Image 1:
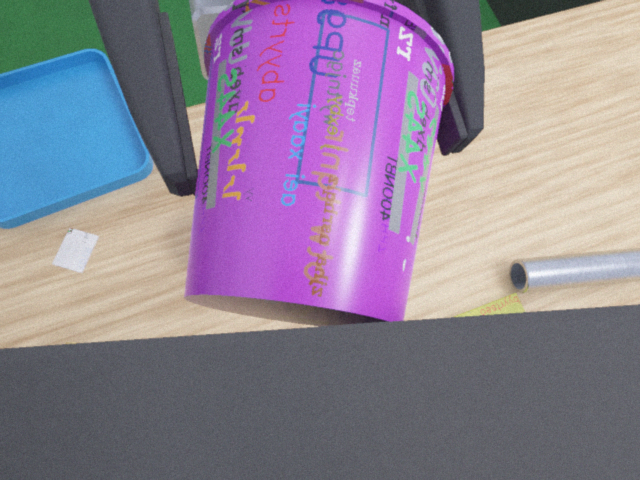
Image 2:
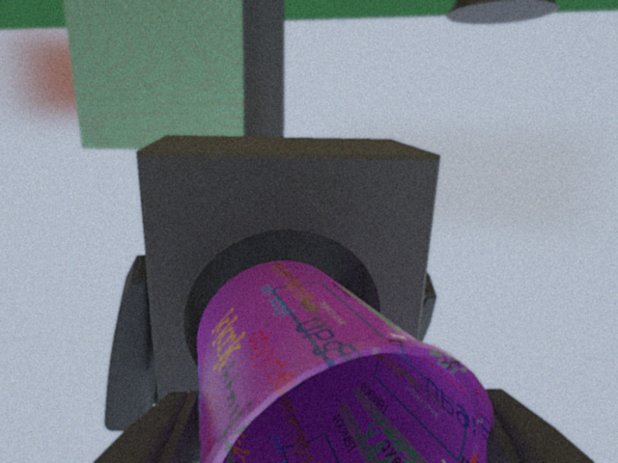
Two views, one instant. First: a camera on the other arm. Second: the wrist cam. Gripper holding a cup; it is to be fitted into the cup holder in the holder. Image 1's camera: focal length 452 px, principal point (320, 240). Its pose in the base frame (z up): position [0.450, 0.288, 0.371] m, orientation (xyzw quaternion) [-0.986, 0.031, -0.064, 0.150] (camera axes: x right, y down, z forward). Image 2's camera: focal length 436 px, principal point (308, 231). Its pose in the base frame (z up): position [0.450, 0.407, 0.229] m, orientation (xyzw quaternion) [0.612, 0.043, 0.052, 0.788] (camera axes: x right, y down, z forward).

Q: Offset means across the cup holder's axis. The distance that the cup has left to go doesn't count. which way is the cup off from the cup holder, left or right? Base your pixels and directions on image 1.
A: left
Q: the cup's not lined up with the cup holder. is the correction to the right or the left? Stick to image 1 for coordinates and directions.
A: to the right
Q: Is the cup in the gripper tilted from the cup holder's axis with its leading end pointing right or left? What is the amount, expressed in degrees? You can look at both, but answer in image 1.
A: Left, 11.7 deg
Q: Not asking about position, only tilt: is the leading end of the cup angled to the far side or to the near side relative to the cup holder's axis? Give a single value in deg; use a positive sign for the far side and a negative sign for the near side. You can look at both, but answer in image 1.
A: -0.9
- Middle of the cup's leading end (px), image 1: (293, 315)
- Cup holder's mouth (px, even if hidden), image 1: (310, 337)
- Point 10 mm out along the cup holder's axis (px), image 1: (306, 285)
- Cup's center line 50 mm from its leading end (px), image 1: (326, 87)
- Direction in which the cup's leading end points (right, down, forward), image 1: [-0.13, 0.96, -0.26]
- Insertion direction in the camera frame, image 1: [0.07, 0.97, -0.24]
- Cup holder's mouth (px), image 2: (285, 323)
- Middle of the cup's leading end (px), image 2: (275, 332)
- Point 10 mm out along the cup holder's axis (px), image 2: (288, 342)
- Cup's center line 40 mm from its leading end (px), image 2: (332, 439)
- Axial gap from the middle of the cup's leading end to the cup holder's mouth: 4.3 mm
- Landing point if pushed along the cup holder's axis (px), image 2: (274, 324)
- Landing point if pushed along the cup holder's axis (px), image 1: (295, 338)
